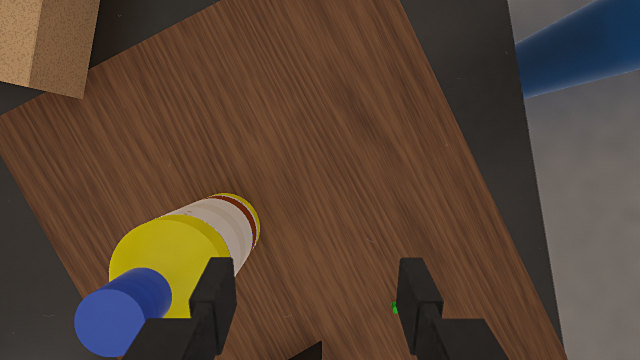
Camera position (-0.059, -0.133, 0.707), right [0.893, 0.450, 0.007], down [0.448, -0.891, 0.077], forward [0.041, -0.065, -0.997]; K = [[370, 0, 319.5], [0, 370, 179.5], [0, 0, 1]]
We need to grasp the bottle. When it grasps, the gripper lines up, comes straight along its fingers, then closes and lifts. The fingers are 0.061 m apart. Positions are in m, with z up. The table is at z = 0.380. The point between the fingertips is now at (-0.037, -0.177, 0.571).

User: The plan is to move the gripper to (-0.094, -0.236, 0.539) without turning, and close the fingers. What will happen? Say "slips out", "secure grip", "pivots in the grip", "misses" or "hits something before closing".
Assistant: secure grip

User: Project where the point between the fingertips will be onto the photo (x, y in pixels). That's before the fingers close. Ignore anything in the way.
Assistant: (151, 313)

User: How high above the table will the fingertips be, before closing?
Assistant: 0.159 m
